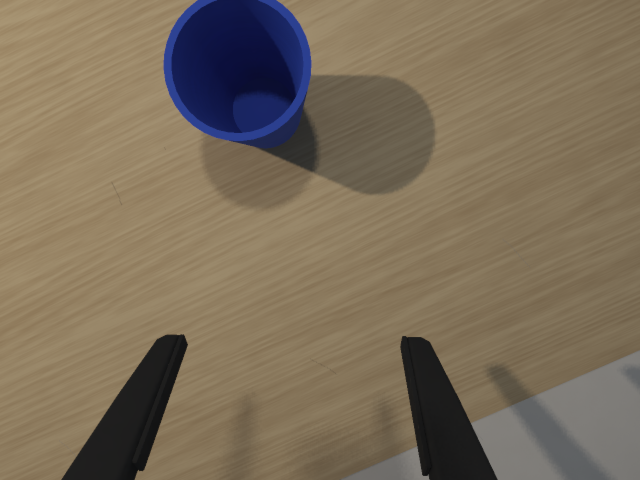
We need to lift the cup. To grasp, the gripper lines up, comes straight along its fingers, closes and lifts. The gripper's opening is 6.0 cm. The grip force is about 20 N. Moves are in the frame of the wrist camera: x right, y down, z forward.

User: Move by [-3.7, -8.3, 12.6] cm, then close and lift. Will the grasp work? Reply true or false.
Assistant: false

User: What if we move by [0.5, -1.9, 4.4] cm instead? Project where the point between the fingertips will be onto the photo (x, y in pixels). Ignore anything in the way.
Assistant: [314, 261]

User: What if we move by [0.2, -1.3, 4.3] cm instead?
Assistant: [305, 277]

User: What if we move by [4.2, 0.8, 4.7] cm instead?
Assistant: [406, 328]

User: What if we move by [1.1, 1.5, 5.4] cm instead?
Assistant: [327, 341]

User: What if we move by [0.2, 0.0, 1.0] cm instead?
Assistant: [301, 331]

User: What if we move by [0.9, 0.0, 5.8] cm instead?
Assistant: [323, 304]

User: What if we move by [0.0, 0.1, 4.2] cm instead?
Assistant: [300, 313]
